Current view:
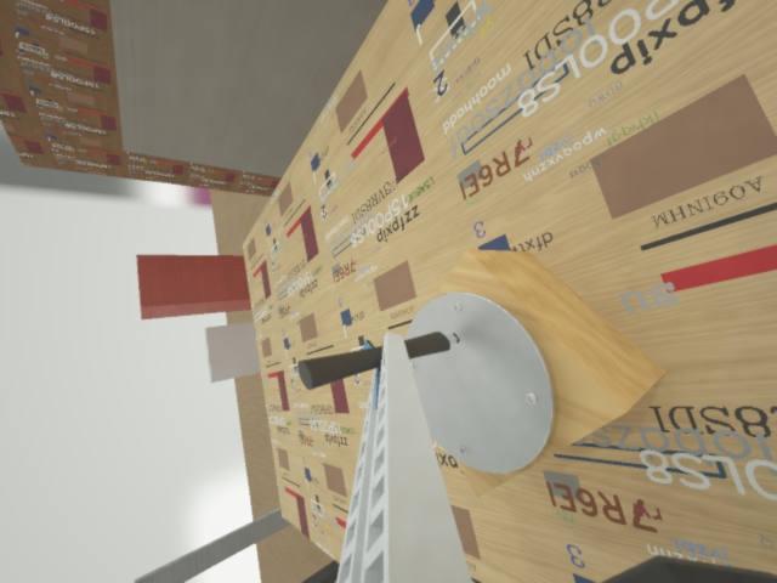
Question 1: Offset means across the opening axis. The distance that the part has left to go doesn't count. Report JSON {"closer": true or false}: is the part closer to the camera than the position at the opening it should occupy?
{"closer": true}
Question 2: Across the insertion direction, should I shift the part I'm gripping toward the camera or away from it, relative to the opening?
I should shift it away from the camera.
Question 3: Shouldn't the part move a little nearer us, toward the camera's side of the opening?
No
